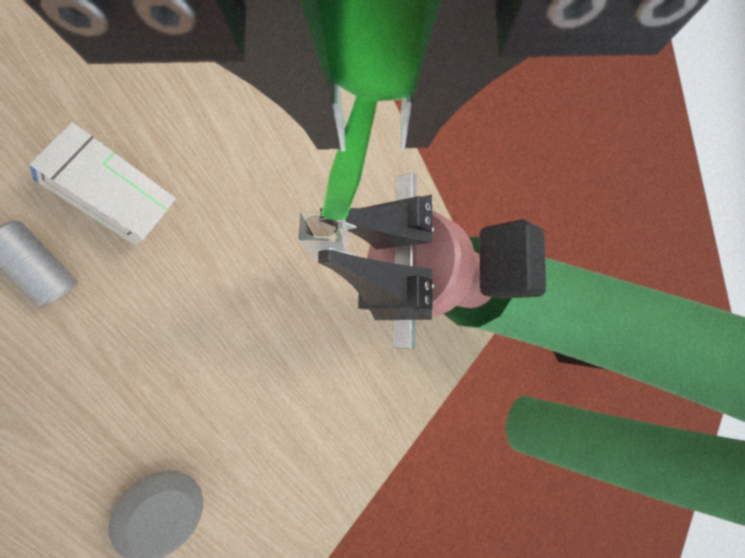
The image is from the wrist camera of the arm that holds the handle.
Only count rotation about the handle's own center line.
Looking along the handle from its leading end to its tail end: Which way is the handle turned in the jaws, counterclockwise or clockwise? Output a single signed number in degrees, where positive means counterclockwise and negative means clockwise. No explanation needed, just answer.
7.9

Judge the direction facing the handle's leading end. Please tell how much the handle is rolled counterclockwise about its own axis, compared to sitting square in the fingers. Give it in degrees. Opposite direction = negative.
7.9

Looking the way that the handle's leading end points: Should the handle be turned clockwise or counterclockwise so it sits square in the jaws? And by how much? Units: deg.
7.9 degrees counterclockwise

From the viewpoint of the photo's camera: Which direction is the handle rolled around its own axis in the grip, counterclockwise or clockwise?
Clockwise
